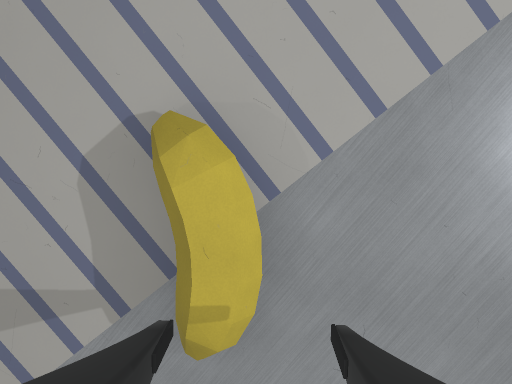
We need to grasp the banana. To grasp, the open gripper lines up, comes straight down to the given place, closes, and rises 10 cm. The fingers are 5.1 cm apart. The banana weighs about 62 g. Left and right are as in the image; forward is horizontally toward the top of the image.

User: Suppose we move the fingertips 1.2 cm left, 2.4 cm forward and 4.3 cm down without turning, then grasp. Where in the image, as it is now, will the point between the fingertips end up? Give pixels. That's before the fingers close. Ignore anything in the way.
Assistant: (225, 231)

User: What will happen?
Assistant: It's held firmly, and lifts cleanly.
